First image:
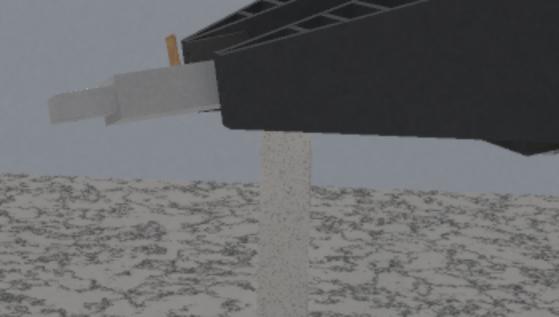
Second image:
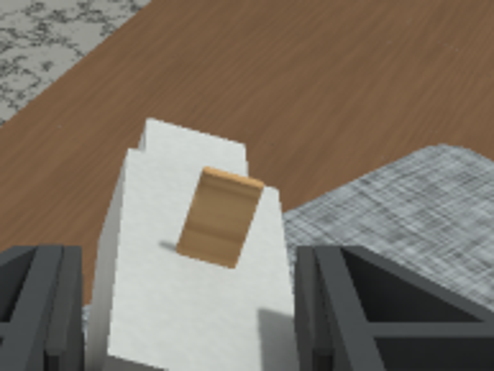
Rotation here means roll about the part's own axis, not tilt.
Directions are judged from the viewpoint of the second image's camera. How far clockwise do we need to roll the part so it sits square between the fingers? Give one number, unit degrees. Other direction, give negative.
-17

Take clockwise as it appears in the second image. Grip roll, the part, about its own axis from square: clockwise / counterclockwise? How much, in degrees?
Clockwise, 17 degrees

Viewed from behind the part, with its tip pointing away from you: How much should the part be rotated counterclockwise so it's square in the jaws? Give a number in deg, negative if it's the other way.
+17
